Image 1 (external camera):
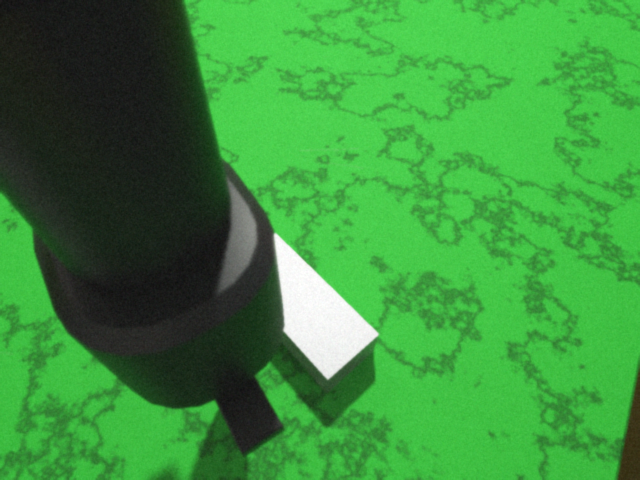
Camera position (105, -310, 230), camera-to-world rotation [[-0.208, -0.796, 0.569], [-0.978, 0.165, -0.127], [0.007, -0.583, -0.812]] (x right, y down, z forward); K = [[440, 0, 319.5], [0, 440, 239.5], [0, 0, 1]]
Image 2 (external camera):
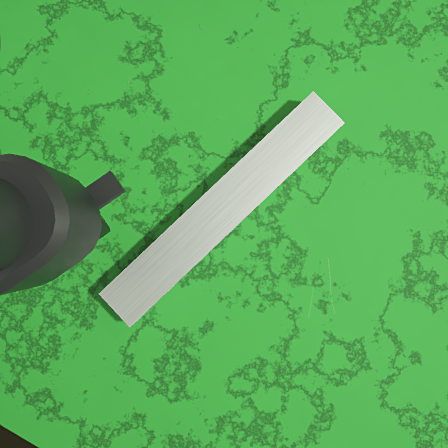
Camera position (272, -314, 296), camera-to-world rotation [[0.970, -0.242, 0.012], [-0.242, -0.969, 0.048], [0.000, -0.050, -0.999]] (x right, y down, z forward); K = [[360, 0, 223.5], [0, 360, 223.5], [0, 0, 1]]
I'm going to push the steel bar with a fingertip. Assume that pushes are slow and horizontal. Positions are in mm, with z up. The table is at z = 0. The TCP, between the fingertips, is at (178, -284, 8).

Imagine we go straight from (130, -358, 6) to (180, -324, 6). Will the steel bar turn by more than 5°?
No.
